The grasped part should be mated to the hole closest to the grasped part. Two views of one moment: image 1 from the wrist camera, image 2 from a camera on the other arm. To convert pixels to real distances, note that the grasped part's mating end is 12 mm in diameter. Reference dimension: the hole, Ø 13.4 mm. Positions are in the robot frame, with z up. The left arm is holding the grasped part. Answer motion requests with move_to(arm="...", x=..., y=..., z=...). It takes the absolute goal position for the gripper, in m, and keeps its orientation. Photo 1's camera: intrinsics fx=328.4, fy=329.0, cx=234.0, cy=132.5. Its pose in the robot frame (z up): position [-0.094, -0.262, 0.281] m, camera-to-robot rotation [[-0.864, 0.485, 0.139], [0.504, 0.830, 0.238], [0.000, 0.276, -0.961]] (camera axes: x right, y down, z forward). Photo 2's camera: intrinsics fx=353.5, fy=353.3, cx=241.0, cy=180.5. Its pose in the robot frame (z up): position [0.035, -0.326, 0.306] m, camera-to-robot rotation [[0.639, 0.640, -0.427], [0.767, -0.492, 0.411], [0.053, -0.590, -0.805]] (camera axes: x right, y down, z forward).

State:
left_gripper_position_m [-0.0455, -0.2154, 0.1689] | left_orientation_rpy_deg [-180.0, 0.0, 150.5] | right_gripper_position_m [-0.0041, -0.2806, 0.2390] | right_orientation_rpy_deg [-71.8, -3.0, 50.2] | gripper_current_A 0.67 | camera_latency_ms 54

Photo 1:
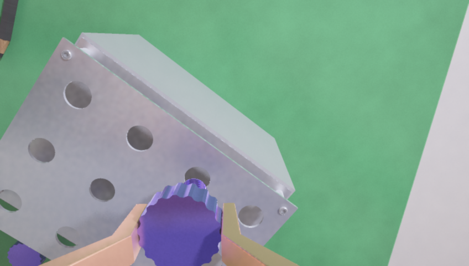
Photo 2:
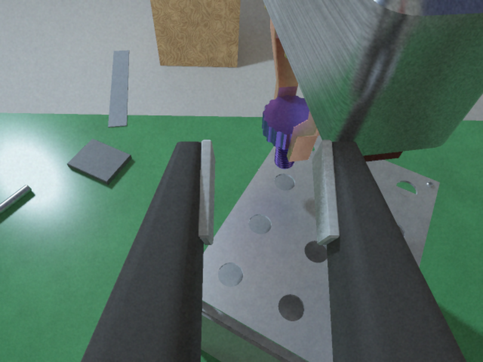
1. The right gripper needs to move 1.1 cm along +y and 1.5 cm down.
move_to(arm="right", x=-0.0041, y=-0.2696, z=0.2240)
